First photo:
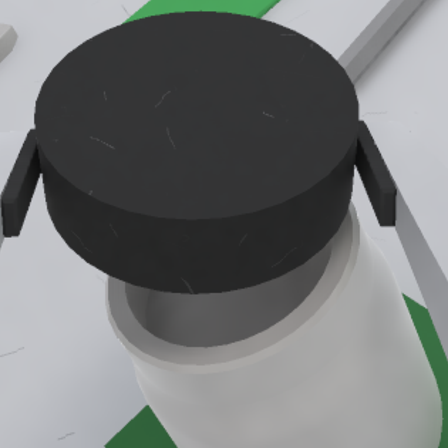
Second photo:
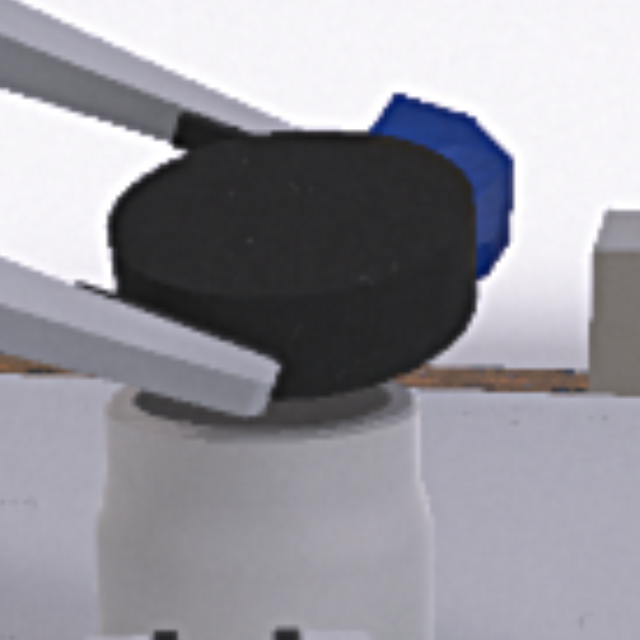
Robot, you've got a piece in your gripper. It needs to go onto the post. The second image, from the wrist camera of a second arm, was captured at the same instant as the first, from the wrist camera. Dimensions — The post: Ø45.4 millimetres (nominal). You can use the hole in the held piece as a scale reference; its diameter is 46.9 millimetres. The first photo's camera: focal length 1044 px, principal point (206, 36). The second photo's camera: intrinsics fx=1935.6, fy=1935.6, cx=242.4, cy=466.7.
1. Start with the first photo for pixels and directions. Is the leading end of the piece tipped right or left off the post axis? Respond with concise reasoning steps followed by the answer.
Leading end at (198, 175)
10 mm back along its center line: (197, 129)
If it were straight, that would be at (176, 132)
The difference has a component of 20.1 px right
At about 6.28 px/mm, that's 20.1 / 6.28 = 3.2 mm
Its upper end leans asin(3.2 / 10) = 19° that way, so its leading end points left
Answer: left

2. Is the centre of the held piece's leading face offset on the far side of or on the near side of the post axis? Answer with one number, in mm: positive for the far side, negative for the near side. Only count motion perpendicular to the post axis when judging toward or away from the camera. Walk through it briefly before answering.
The first photo: leading end at (198, 175), post at (226, 252)
The second photo: leading end at (298, 306), post at (262, 397)
Let g be the gap along the axis, d the offset away from the first photo's camera, and s the offset to the right in the first photo
s ≈ 1.7 mm
In the first photo it looks 13.1 mm out along the axis: 0.71 g + 0.7 d = 13.1
In the second photo it looks 5.2 mm across the axis (right is positive): 1.0 d + 0.07 s = 5.2
Solving: g = 13.4 mm, d = 5.1 mm
Answer: 5.1
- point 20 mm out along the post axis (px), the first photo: (183, 170)
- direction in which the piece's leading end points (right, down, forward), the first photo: [0.01, 0.81, 0.58]
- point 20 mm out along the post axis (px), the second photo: (260, 258)
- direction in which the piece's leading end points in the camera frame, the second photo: [0.09, 0.83, 0.56]
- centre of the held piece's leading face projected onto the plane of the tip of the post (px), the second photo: (298, 399)
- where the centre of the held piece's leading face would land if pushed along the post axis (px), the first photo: (226, 228)
